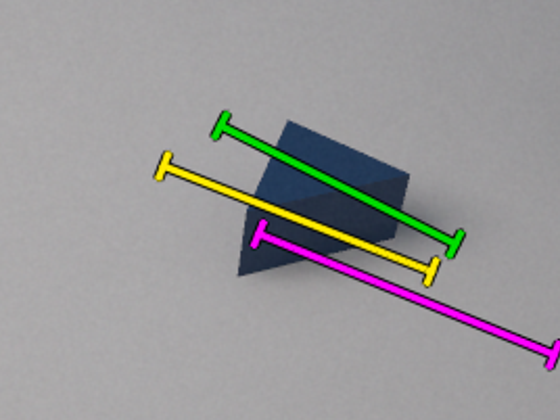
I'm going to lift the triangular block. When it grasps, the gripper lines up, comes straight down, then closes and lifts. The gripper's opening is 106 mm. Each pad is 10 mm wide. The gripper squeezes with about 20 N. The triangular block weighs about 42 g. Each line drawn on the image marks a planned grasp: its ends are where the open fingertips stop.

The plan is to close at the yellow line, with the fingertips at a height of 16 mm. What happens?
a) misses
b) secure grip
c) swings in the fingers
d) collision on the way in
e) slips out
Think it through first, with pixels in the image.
Open fingertips: (163, 166) and (431, 271)
Way in: clear.
The fingers overlap it by 12 mm from their tips.
Width at the pads: 25 mm
Once gripped, the pads press on it about 25° from head-on.
Weight: about 42 g
Center of mass: (309, 198), 17 mm horizontally from the middle of where it's gripped
The pads can hold that.
Answer: b
